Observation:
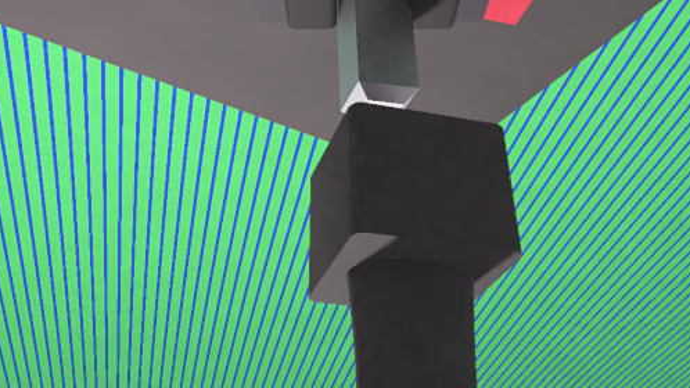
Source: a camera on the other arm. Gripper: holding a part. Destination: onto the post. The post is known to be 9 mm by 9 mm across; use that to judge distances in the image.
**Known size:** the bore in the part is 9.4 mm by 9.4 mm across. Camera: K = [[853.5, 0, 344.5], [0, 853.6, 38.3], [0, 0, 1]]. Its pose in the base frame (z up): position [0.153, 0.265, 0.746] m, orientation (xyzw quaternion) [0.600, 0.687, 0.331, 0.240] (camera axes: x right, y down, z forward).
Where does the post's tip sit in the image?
(379, 111)
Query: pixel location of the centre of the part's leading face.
(402, 153)
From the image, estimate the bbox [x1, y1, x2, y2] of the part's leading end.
[307, 98, 507, 198]
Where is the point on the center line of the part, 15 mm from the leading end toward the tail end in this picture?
(409, 265)
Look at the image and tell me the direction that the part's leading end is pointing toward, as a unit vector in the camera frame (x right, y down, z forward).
[-0.01, -0.78, 0.62]
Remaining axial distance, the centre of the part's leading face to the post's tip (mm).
11.4 mm
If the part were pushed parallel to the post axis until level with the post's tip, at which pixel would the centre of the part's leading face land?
(396, 75)
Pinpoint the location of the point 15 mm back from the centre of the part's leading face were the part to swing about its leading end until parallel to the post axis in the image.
(412, 269)
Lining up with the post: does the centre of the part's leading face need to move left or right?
left
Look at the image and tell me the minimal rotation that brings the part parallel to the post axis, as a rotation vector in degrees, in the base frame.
[-2, 5, 0]
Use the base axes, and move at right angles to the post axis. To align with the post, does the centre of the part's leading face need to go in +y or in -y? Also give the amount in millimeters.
0.2 mm -y
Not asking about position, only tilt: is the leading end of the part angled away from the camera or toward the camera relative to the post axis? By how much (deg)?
5° away
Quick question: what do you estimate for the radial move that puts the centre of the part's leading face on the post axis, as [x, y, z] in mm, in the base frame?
[9.8, -0.2, -1.5]
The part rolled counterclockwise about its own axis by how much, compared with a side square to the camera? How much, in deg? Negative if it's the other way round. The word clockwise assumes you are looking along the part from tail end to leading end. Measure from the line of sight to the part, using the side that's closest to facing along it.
-22
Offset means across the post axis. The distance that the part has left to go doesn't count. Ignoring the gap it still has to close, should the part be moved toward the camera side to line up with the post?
No
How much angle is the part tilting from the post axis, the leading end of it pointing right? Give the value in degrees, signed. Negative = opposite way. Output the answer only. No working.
+1
